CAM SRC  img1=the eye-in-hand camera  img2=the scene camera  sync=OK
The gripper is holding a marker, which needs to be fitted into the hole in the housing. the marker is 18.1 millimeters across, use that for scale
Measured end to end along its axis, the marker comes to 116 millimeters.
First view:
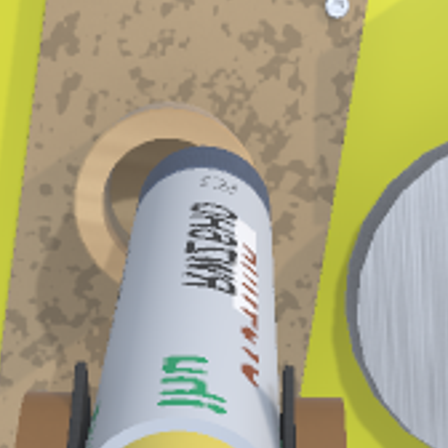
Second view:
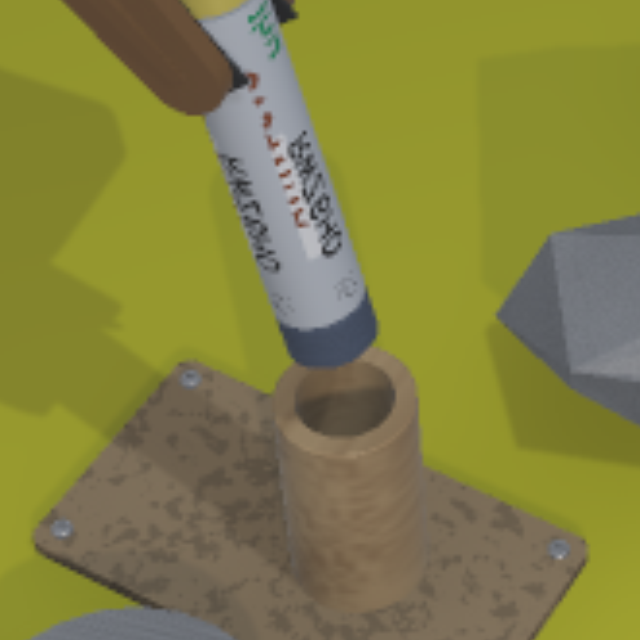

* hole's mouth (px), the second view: (344, 398)
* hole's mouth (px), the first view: (168, 205)
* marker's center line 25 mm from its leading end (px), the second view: (301, 244)
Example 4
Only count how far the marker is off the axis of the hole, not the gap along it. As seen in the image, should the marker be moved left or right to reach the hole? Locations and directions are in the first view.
Left
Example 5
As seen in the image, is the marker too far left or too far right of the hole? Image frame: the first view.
Too far right
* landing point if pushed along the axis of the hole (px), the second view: (342, 419)
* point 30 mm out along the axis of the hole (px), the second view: (335, 300)
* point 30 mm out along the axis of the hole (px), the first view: (167, 224)
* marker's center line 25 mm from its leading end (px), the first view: (199, 270)
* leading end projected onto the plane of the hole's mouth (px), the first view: (201, 194)
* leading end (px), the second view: (334, 339)
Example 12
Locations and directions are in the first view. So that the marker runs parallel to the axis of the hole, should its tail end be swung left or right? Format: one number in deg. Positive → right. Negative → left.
2.5
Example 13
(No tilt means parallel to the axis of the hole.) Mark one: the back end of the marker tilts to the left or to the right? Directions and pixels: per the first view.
left
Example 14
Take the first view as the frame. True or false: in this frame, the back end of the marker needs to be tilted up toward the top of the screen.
True
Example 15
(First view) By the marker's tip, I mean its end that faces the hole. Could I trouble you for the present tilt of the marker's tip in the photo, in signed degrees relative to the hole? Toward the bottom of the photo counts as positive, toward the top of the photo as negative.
-12.8°
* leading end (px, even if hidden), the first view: (204, 208)
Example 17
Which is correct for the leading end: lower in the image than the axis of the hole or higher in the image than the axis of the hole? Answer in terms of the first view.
higher
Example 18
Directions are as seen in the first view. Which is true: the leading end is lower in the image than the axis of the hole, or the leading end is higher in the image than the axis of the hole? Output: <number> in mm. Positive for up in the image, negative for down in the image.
2
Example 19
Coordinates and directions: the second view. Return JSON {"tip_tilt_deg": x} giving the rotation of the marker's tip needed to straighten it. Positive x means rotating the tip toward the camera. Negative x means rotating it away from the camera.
{"tip_tilt_deg": -8.4}
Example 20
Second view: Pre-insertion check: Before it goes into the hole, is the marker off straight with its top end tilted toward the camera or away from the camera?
Its top end is tilted 8.4° away from the camera.
